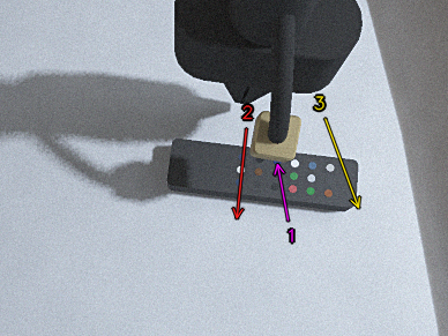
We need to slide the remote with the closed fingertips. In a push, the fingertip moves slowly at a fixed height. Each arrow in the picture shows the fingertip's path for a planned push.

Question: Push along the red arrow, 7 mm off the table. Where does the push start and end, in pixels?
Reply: From (246, 128) to (237, 217)

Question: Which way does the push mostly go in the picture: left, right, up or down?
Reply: down

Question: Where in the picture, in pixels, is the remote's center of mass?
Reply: (261, 175)

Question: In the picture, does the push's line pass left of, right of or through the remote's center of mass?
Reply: Left of it

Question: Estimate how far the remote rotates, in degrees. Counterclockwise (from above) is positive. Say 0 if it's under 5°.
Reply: 42
